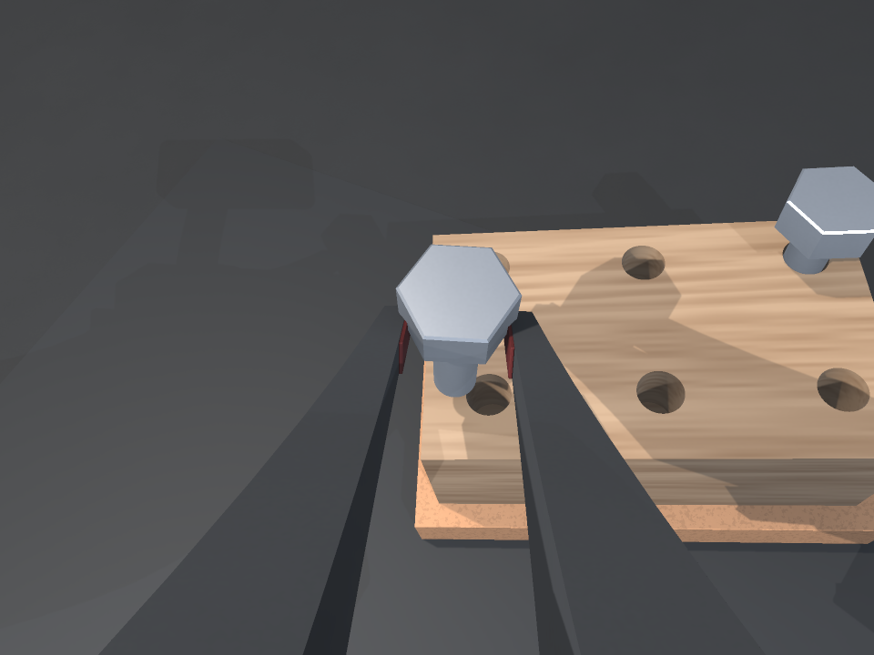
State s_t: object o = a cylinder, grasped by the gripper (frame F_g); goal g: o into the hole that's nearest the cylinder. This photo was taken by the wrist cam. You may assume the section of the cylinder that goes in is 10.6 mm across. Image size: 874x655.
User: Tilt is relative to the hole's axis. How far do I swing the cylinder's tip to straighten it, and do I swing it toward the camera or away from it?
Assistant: 5°, toward the camera

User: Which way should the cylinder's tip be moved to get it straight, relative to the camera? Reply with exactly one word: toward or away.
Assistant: toward

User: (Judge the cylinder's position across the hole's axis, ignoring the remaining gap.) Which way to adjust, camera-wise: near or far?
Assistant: Near.

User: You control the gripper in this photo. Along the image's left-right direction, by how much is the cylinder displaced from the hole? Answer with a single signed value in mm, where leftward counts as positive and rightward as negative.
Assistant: +7.6 mm

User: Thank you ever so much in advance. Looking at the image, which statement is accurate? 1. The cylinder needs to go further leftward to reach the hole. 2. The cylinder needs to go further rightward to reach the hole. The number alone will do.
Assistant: 2

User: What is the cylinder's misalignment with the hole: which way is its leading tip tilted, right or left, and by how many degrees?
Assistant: Left, 6 degrees

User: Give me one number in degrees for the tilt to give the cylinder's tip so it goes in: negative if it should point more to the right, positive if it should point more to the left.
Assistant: -6°

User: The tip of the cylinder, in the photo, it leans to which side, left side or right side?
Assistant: left
